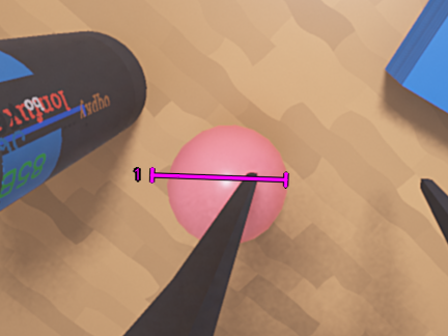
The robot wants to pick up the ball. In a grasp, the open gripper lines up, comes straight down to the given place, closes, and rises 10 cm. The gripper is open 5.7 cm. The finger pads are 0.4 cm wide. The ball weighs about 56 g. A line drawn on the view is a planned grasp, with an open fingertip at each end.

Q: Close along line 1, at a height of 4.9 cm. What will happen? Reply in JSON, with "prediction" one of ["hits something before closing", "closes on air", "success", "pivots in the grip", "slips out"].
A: {"prediction": "slips out"}
